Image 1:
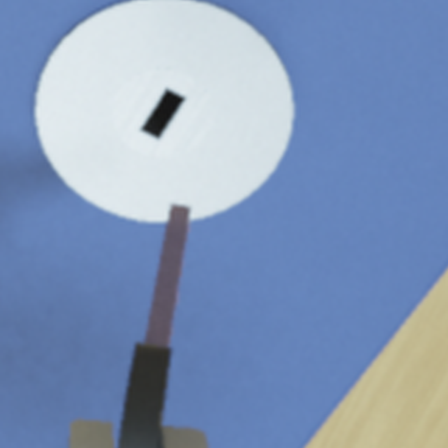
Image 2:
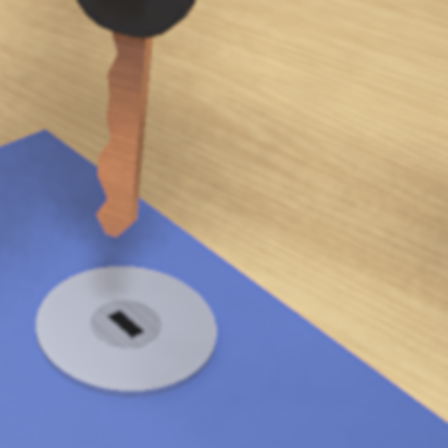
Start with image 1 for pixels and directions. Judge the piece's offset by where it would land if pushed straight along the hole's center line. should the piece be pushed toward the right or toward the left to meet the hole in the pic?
toward the left
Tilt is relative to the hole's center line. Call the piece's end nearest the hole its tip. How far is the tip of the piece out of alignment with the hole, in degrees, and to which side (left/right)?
5.0 degrees, right
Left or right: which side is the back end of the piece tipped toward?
Left
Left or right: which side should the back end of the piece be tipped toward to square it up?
Right
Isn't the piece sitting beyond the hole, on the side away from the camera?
Yes
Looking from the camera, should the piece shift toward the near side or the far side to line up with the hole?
Near side
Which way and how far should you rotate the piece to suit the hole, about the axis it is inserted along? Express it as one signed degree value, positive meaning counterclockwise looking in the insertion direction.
-23.5°
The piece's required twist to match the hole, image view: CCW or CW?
CW
